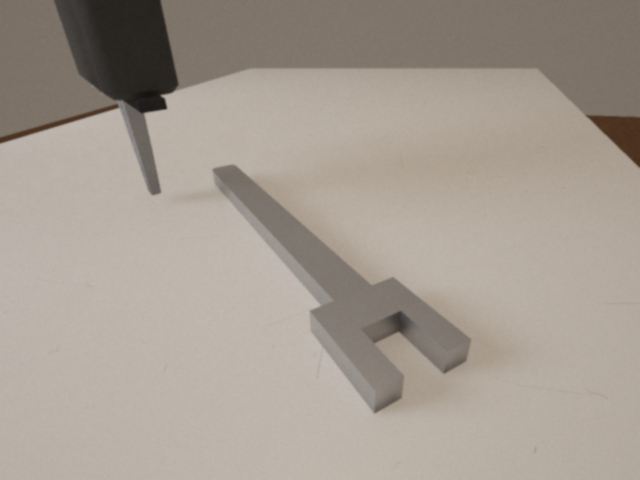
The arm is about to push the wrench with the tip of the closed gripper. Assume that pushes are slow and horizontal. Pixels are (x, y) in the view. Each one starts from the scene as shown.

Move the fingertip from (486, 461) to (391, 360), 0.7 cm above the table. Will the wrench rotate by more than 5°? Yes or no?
No

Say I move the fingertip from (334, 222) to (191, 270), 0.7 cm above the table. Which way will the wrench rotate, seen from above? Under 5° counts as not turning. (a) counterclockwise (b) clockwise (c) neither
a

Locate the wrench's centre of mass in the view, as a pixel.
(292, 241)

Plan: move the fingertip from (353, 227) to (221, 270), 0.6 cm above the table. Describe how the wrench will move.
It slides, and turns clockwise by about 20° (seen from above).

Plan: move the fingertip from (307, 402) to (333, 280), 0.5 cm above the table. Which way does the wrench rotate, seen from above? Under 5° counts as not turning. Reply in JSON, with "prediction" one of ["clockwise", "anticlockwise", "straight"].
{"prediction": "anticlockwise"}

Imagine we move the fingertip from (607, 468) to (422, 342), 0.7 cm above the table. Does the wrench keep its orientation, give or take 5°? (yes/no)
yes

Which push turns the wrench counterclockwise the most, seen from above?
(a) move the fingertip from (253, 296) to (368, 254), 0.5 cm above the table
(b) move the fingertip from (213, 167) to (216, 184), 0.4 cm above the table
(a)

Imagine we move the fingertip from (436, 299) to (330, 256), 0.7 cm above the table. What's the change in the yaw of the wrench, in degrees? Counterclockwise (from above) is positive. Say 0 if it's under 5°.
0
